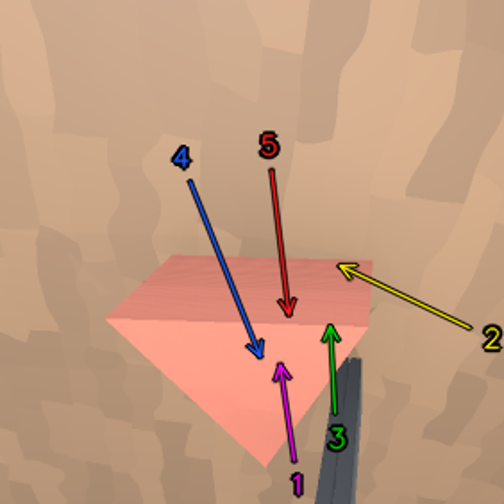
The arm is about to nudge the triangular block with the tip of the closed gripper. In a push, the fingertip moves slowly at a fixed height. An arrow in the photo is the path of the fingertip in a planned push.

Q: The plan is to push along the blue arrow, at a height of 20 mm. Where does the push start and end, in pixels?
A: From (189, 181) to (260, 356)

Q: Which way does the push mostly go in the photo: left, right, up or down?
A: down

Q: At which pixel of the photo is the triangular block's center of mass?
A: (264, 338)

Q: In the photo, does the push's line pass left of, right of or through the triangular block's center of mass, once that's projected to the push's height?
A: Through it

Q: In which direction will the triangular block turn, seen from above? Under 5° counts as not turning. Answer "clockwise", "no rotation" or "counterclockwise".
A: no rotation
